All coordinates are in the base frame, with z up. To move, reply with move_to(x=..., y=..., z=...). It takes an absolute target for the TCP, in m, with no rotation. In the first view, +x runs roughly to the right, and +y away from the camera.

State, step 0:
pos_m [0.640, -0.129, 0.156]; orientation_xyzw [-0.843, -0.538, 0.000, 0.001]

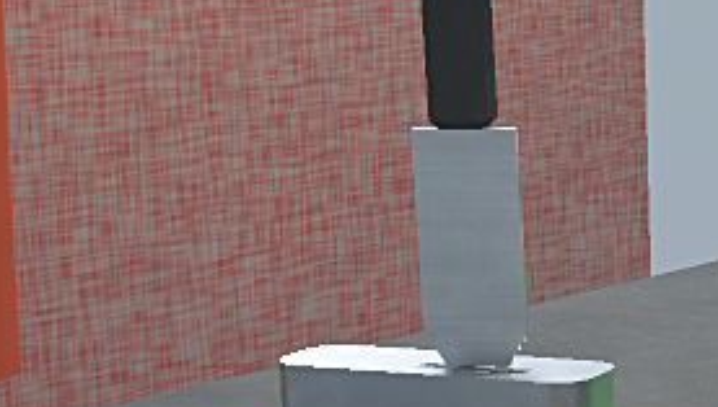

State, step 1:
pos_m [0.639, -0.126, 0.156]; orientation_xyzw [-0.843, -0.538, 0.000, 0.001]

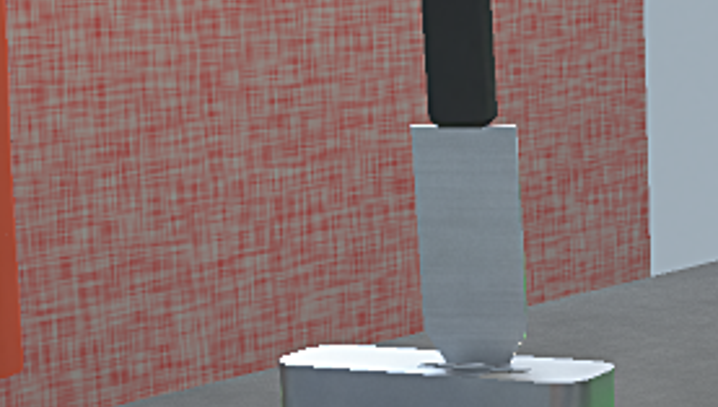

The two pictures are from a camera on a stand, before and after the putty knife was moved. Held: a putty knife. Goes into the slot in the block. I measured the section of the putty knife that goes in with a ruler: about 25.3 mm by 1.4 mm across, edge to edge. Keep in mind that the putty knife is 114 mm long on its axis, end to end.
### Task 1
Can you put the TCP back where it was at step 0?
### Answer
move_to(x=0.640, y=-0.129, z=0.156)

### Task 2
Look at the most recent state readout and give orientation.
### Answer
[-0.843, -0.538, 0.000, 0.001]
